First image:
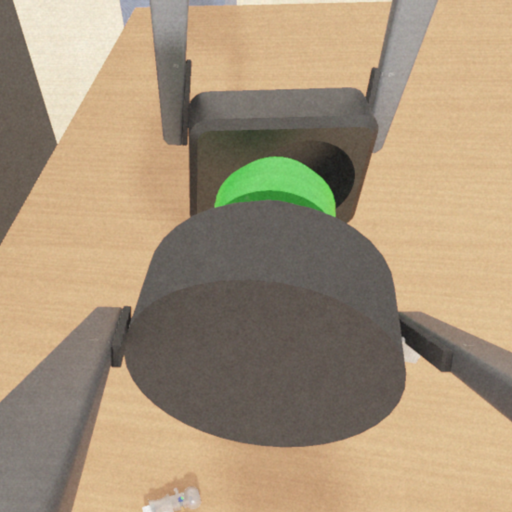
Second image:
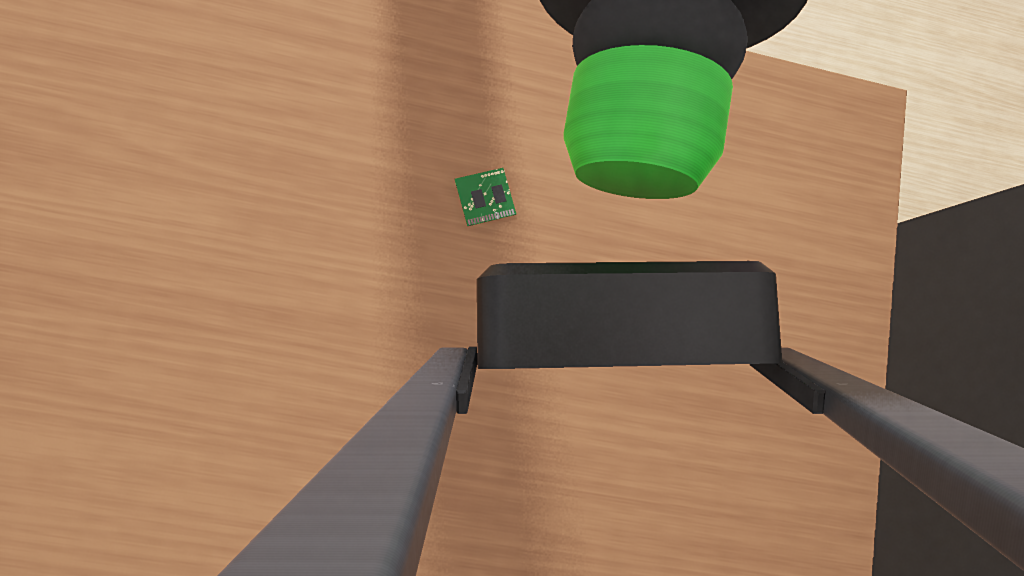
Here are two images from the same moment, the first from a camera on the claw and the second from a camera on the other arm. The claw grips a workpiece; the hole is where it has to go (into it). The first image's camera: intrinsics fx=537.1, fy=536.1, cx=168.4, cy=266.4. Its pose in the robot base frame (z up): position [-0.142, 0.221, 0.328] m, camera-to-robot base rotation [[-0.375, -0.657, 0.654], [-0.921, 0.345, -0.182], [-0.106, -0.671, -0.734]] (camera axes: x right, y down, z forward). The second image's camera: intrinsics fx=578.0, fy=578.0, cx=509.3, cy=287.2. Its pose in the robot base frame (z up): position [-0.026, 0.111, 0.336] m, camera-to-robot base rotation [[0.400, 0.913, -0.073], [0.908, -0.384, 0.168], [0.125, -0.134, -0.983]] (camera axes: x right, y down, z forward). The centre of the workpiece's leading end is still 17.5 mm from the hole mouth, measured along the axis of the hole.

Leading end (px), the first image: (275, 194)
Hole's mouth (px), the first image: (301, 184)
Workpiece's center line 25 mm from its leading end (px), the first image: (269, 255)
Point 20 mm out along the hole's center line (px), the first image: (312, 228)
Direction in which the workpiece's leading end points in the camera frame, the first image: [0.20, -0.69, 0.70]
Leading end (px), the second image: (635, 181)
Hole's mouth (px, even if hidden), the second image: (571, 277)
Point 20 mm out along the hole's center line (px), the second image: (568, 185)
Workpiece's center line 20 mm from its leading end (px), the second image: (650, 85)
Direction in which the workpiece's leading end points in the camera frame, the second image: [-0.17, 0.98, -0.08]
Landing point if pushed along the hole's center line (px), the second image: (639, 269)
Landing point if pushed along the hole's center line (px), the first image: (267, 157)

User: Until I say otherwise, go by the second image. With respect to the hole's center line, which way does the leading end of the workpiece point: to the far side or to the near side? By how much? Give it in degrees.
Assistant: 0°

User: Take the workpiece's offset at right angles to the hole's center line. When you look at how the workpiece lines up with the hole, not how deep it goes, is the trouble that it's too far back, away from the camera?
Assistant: No

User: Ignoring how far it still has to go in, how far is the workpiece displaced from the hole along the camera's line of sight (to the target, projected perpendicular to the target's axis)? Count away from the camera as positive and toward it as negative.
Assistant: -7.9 mm
